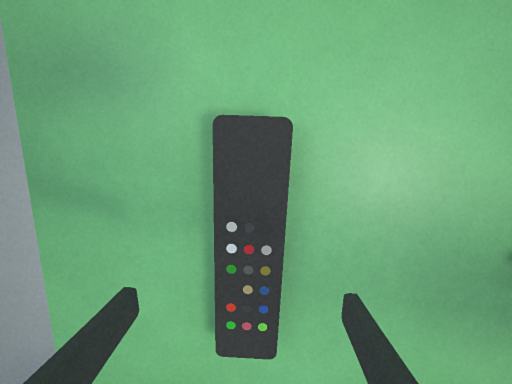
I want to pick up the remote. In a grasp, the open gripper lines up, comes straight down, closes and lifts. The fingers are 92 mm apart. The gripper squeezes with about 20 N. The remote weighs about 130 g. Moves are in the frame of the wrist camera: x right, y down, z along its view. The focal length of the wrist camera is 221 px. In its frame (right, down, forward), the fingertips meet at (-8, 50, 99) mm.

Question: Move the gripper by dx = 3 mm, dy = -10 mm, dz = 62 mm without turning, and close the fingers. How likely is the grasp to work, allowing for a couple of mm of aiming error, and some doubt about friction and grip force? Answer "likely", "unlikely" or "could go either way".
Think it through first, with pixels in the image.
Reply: Open fingertips: (187, 245) and (313, 248)
Their height above the table: 10 mm
Way in: clear.
The fingers overlap it by 9 mm from their tips.
Width at the pads: 48 mm
Once gripped, the pads press on it head-on.
Weight: about 130 g
Center of mass: (249, 247), 2 mm horizontally from the middle of where it's gripped
The pads can hold that.
Answer: likely

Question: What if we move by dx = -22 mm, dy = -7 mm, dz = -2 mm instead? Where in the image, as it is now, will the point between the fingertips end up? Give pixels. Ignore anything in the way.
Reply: (188, 289)
